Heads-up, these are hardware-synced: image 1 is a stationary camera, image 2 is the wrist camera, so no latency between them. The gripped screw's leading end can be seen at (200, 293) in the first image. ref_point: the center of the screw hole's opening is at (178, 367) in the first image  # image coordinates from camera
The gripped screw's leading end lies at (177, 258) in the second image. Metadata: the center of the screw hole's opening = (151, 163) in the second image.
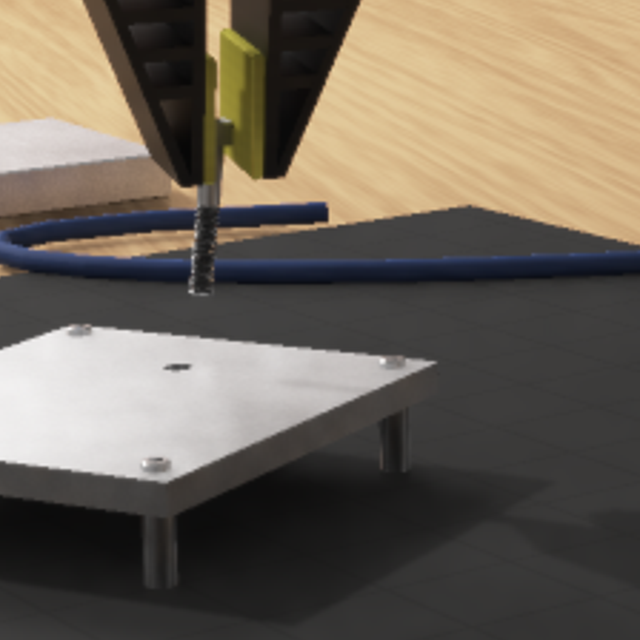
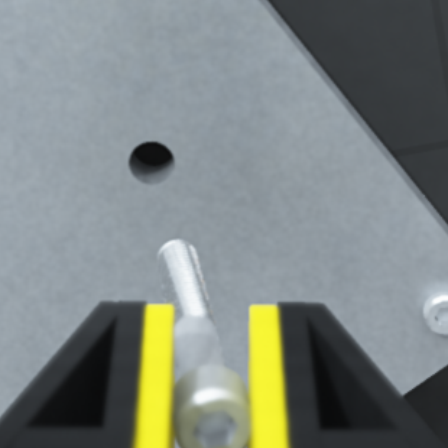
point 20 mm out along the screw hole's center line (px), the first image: (172, 250)
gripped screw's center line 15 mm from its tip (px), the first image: (208, 204)
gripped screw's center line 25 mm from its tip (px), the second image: (208, 399)
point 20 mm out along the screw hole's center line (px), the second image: (141, 244)
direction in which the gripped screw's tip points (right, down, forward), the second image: [-0.12, -0.23, 0.97]
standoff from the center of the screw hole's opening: 13.2 mm
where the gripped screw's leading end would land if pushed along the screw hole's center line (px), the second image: (180, 203)
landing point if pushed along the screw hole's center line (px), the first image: (204, 370)

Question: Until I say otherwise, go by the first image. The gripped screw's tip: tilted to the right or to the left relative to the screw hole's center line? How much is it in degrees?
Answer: left, 7°

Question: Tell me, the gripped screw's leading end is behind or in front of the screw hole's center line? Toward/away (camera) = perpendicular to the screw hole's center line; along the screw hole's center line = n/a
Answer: in front

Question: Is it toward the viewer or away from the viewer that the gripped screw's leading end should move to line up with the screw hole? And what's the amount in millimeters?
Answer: away, 3.5 mm

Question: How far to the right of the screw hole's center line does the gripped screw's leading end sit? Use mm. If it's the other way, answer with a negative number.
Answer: 4.3

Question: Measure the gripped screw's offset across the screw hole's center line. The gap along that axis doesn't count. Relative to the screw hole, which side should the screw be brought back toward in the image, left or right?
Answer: Left

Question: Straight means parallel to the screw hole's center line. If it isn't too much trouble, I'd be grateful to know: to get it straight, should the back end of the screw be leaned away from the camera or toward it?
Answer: Toward
